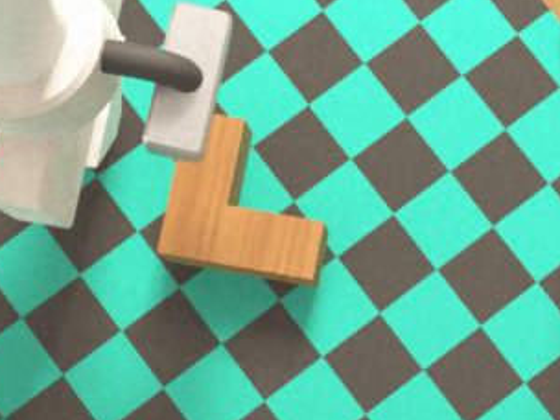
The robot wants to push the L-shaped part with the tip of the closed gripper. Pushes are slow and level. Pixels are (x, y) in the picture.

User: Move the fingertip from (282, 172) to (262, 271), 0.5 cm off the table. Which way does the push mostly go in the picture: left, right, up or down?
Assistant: down

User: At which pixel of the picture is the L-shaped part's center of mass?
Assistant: (233, 213)

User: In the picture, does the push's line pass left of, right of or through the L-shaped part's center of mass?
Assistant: Right of it

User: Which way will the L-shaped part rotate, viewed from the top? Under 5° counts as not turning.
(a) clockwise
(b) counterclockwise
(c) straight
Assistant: a
